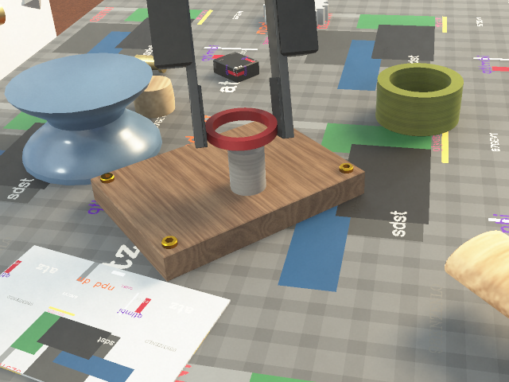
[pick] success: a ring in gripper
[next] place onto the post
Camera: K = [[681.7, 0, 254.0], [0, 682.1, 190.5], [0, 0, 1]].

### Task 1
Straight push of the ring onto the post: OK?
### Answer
Yes. It's lined up and straight, so slide it straight on.
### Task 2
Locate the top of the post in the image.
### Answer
x=245, y=146
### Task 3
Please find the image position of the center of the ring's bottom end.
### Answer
x=241, y=133
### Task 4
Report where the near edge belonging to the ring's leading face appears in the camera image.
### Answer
x=242, y=151
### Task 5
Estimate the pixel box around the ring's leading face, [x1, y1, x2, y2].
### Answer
[205, 116, 277, 151]
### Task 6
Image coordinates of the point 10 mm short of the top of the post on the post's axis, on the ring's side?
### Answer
x=244, y=123
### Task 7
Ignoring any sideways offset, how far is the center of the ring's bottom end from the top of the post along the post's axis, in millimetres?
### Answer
7.0 mm
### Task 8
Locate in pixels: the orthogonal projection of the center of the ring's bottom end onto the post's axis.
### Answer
x=244, y=130
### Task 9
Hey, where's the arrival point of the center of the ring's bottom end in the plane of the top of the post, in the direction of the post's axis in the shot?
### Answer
x=242, y=149
